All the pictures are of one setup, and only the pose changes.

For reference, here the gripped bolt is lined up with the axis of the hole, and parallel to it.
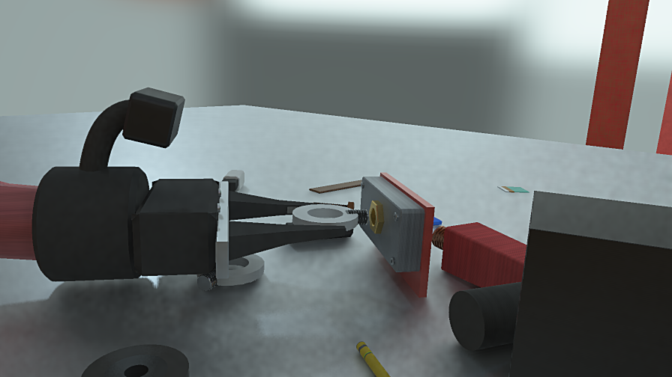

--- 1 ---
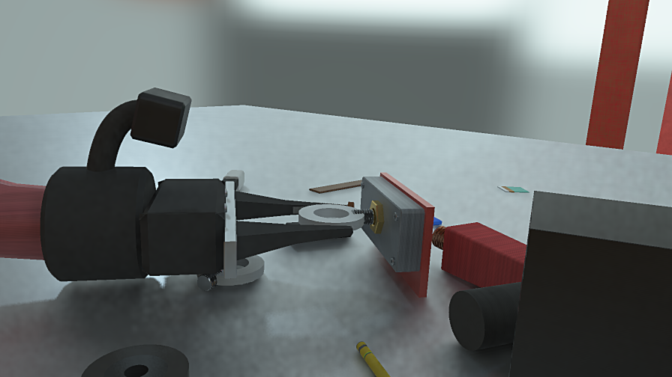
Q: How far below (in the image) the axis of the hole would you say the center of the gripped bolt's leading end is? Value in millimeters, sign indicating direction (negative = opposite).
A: 0
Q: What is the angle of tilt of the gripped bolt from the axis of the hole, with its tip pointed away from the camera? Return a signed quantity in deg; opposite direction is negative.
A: 0
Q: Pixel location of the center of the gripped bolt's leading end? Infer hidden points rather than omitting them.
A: x=372, y=216

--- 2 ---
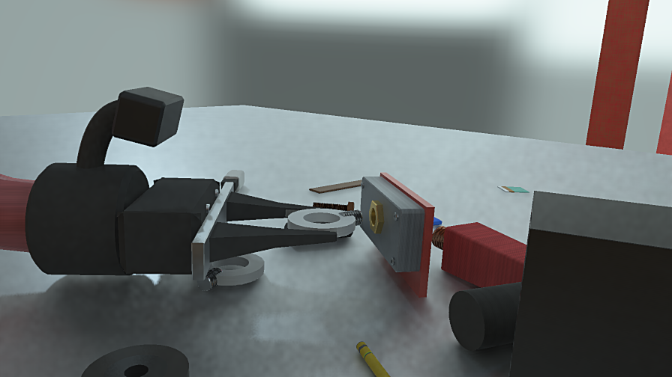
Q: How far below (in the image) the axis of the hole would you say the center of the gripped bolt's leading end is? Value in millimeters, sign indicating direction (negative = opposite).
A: 0
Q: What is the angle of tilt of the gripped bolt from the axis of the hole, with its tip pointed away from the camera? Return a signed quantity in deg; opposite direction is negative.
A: 17
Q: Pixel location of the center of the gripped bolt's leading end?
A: x=359, y=217

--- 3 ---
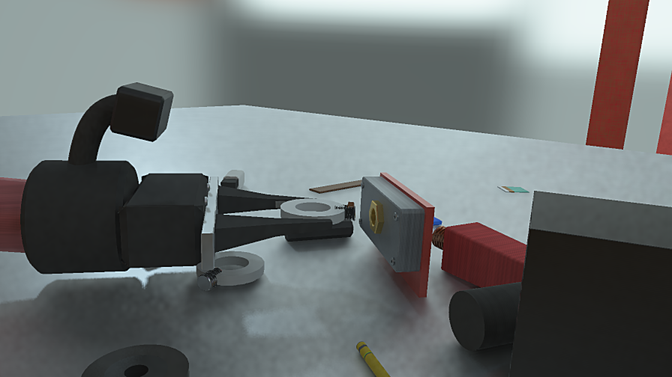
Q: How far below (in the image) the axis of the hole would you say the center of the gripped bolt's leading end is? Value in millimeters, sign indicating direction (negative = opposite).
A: -2
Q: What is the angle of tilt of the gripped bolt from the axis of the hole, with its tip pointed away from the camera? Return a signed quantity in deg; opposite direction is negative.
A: -11
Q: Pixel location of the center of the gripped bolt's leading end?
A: x=355, y=213

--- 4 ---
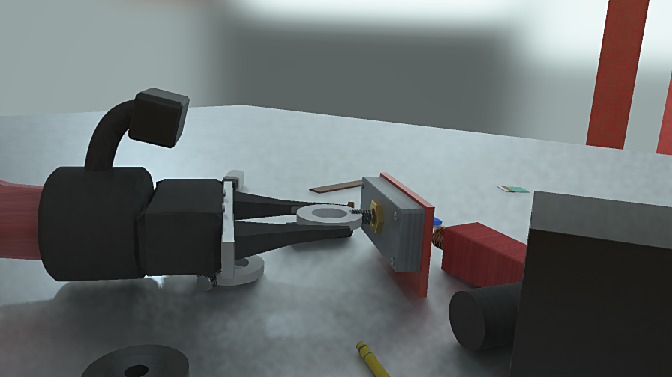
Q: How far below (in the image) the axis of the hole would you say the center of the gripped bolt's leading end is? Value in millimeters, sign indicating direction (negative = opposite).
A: 0
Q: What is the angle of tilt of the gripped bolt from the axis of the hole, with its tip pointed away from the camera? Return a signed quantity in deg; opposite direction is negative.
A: 0
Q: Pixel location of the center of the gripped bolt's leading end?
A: x=370, y=216

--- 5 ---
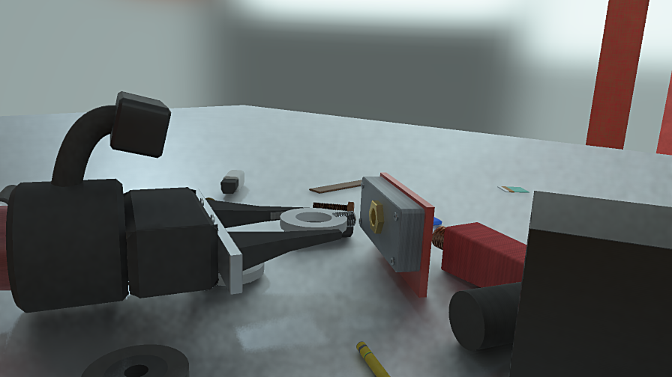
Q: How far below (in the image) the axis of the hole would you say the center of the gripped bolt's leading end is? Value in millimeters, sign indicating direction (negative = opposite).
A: 1
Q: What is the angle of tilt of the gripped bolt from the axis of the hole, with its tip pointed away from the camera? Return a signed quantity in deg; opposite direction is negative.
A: 11
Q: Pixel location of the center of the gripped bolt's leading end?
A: x=352, y=218

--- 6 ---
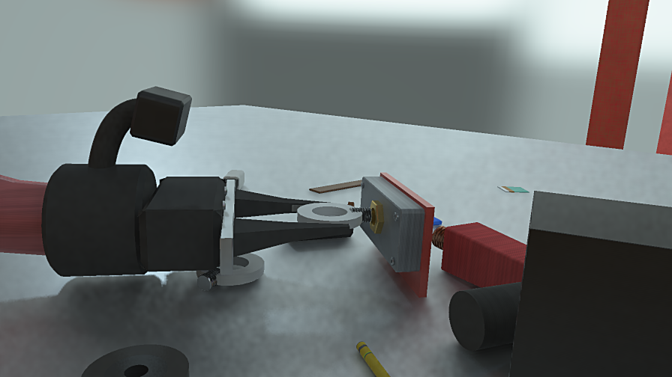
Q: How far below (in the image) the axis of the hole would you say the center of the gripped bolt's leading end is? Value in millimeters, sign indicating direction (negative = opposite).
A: -1
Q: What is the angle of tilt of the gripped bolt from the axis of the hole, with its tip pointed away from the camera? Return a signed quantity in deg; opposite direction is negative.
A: 2
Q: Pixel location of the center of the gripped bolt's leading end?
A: x=370, y=214

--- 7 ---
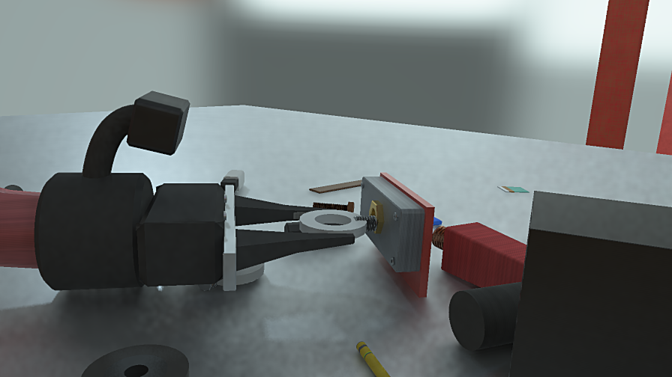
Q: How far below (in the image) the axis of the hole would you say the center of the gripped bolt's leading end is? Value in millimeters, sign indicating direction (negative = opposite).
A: 4
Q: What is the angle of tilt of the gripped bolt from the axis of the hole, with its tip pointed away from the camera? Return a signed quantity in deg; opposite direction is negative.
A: 0
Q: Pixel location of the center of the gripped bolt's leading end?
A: x=375, y=223
